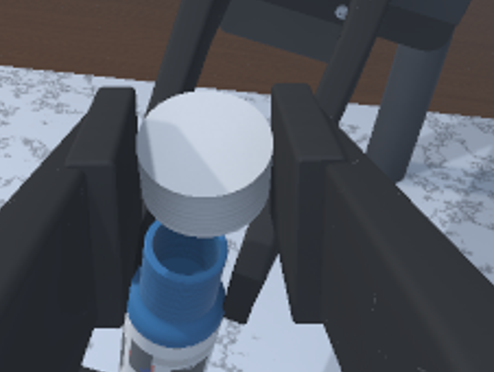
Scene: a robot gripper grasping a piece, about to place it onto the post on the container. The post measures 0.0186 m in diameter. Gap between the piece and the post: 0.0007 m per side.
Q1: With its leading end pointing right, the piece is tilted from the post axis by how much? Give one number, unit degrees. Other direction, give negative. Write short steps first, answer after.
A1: Leading end at (205, 183)
10 mm back along its center line: (204, 150)
If it were straight, that would be at (212, 150)
The difference has a component of 7.4 px left
At about 5.59 px/mm, that's 7.4 / 5.59 = 1.3 mm
Its back end leans asin(1.3 / 10) = 7° that way, so its leading end points right
Final answer: 7
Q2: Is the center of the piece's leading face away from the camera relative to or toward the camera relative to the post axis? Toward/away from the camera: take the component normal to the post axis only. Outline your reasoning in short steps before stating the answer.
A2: Leading end at (205, 183), post at (186, 245)
Gap along the axis ≈ 28.2 mm
Pushed straight on, it lands at (189, 261)
Its miss has a component of 15.3 px toward the camera
Scale that way ≈ 3.91 px/mm
Offset = 15.3 / 3.91 = 3.9 mm
Final answer: toward
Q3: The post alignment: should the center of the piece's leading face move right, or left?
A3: left
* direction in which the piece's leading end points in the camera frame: [0.00, 0.60, 0.80]
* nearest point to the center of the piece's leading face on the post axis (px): (202, 166)
